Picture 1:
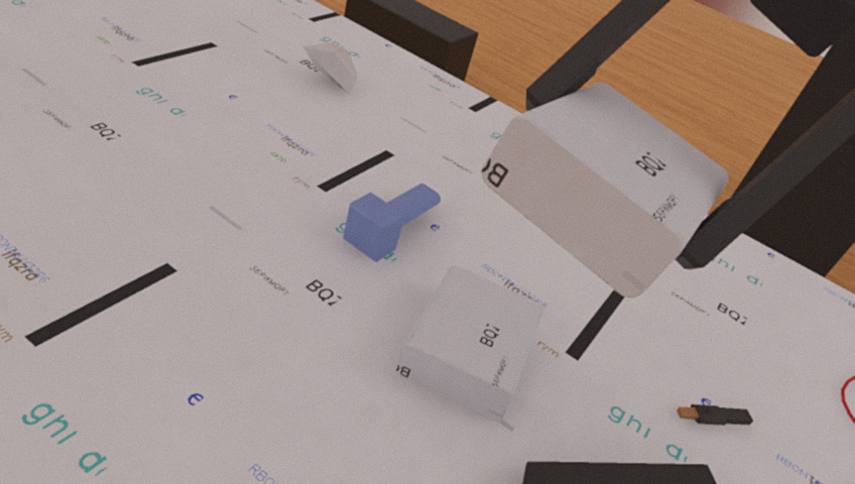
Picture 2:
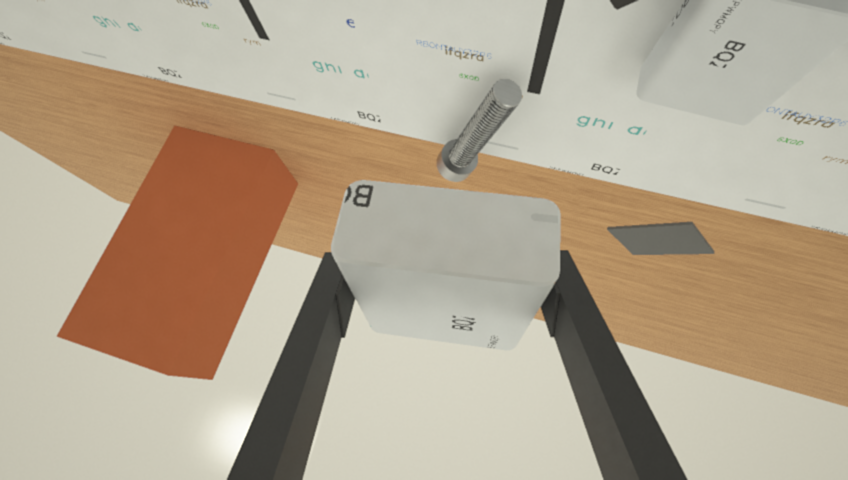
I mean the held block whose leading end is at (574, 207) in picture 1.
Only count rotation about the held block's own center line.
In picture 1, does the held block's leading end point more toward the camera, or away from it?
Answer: toward
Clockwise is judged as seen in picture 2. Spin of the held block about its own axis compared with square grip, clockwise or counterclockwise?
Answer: clockwise
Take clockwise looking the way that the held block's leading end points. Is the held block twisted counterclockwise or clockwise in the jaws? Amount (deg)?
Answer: 8° clockwise
